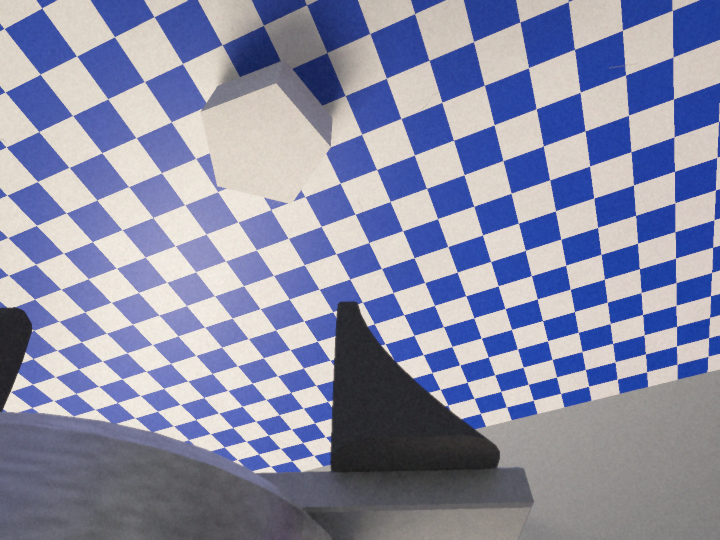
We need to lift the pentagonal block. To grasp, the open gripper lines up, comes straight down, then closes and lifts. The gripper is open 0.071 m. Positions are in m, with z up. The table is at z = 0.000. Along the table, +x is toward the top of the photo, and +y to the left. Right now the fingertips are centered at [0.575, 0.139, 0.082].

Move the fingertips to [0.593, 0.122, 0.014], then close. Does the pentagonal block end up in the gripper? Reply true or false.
true

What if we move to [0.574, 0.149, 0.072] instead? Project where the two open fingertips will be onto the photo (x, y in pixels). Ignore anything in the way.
[9, 295] and [296, 290]

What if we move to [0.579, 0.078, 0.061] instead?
[300, 249] and [572, 244]

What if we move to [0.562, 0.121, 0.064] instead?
[147, 308] and [405, 304]

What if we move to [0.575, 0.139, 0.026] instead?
[117, 197] and [340, 193]

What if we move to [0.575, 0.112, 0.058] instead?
[174, 255] and [438, 251]

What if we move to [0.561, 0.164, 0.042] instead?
[33, 263] and [262, 260]

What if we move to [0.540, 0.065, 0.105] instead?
[351, 487] and [647, 480]
